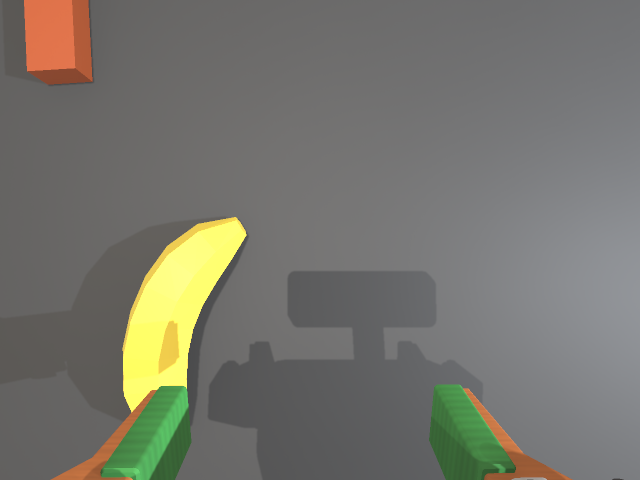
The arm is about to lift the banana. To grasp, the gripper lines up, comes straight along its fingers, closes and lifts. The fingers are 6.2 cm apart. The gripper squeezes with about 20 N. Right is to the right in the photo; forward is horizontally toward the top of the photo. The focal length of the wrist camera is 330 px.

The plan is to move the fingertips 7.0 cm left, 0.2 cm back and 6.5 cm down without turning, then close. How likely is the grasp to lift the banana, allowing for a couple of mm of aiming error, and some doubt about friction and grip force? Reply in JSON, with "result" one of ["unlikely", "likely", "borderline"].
{"result": "borderline"}
